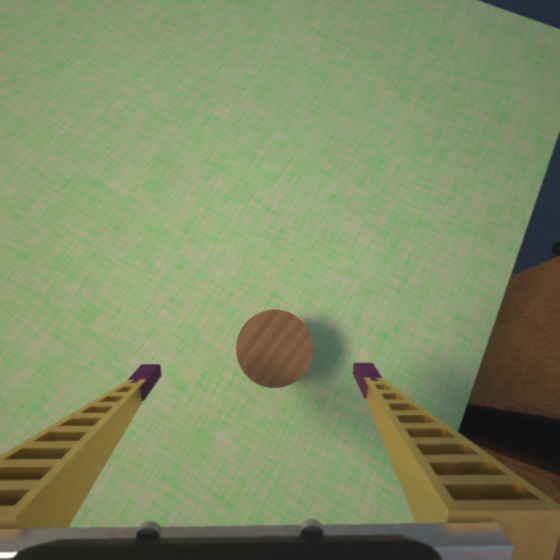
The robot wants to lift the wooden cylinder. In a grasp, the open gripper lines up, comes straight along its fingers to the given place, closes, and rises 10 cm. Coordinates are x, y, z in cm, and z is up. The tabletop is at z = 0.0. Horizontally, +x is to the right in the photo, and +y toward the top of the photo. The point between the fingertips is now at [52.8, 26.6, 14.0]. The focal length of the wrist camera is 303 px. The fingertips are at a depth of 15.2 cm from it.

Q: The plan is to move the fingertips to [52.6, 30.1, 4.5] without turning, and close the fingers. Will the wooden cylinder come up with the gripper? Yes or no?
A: Yes

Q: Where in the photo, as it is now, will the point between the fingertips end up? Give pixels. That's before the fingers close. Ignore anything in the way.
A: [263, 326]

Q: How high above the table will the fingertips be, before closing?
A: 4.5 cm

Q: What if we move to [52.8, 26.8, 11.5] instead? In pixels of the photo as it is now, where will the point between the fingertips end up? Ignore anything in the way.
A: [260, 366]

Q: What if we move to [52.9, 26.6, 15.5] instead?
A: [258, 369]
